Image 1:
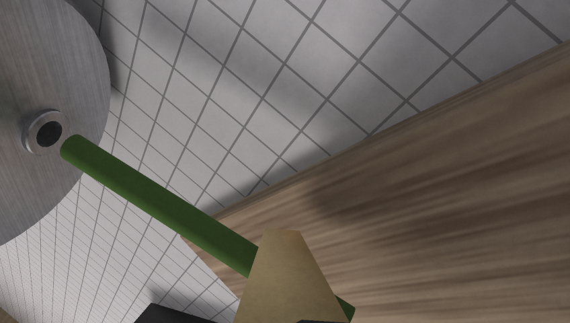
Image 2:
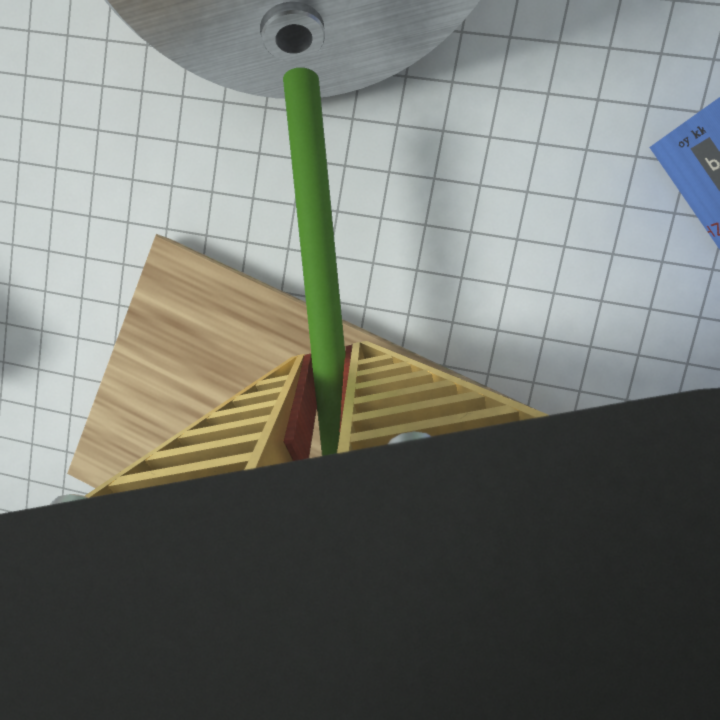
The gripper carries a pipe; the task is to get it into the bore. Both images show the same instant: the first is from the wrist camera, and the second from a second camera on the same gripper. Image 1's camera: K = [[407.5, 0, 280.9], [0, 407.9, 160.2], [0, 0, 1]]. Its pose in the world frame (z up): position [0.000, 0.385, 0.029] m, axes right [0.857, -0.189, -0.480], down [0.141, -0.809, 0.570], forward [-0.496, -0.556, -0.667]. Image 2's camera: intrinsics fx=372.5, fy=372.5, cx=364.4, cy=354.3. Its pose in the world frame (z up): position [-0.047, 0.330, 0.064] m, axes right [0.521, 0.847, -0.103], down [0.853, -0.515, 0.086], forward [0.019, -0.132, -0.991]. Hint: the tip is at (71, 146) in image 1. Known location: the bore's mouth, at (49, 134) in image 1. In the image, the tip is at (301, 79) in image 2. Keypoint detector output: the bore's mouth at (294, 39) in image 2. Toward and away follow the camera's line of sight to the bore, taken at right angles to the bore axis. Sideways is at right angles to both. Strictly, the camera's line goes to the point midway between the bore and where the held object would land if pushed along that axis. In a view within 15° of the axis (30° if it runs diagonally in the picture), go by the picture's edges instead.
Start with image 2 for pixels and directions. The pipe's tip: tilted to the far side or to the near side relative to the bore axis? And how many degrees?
1° to the near side

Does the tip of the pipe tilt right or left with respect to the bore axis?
Right
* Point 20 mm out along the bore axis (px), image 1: (105, 166)
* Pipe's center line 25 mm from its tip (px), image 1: (145, 193)
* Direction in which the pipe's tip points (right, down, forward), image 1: [-0.85, -0.49, 0.20]
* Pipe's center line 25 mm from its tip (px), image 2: (313, 200)
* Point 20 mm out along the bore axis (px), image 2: (310, 136)
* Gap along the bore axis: 8 mm
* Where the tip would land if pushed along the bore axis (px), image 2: (294, 39)
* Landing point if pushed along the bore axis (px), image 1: (49, 133)

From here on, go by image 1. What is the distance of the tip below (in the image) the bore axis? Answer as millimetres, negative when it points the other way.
0

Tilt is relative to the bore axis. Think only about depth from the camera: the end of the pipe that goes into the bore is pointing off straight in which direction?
Toward the camera

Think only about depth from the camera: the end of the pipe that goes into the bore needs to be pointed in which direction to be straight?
Away from the camera
